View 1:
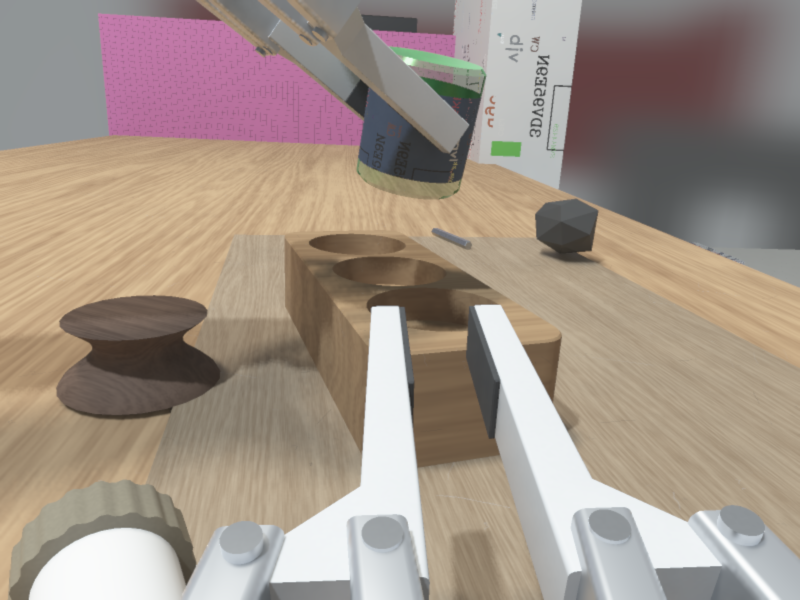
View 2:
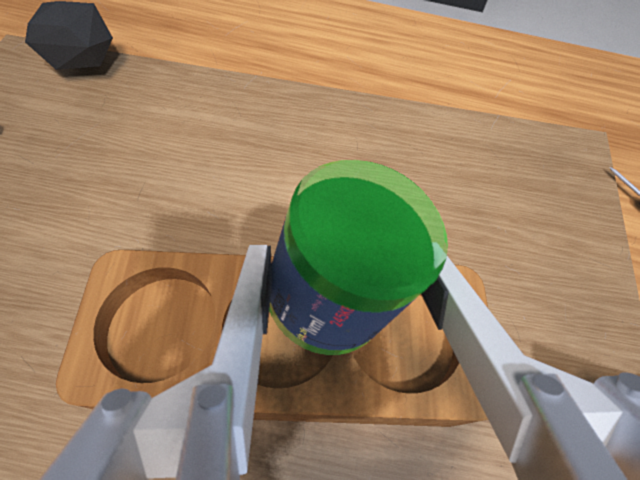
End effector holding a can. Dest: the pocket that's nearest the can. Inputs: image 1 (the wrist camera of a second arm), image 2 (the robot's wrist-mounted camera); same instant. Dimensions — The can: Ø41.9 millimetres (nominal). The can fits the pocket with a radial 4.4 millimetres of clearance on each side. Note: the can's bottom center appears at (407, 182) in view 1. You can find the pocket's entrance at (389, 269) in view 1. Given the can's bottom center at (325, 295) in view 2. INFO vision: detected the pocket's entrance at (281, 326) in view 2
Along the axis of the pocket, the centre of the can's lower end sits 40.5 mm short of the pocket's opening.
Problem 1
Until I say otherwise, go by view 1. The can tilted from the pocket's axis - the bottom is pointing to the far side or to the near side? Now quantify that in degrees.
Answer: far side, 9 degrees
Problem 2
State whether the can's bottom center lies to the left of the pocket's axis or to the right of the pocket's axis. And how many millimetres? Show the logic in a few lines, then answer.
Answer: Bottom at (407, 182), pocket at (389, 269)
Gap along the axis ≈ 40.5 mm
Pushed straight in, it lands at (402, 280)
Its miss has a component of 13.2 px right
Scale that way ≈ 2.32 px/mm
Offset = 13.2 / 2.32 = 5.7 mm
Final answer: right, 5.7 mm
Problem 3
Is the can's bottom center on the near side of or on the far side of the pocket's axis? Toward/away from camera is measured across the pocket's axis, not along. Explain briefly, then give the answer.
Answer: View 1: bottom at (407, 182), pocket at (389, 269)
View 2: bottom at (325, 295), pocket at (281, 326)
Let g be the gap along the axis, d the offset away from view 1's camera, and s the offset to the right in view 1
s ≈ 5.7 mm
In view 1 it looks 35.0 mm out along the axis: 0.97 g + 0.25 d = 35.0
In view 2 it looks 16.7 mm across the axis (right is positive): -0.84 d + 0.54 s = 16.7
Solving: g = 40.3 mm, d = -16.2 mm
Final answer: near side
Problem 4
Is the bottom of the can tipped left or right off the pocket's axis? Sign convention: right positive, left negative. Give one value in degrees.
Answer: -8
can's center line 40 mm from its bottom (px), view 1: (427, 79)
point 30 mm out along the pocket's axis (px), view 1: (392, 202)
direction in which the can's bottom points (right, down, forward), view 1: [-0.18, 0.88, 0.45]
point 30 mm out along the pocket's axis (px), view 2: (277, 303)
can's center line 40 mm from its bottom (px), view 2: (363, 234)
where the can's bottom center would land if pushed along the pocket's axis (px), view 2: (320, 328)
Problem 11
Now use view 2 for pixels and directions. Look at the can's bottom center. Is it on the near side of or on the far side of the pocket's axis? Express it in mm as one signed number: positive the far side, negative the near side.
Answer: -1.0
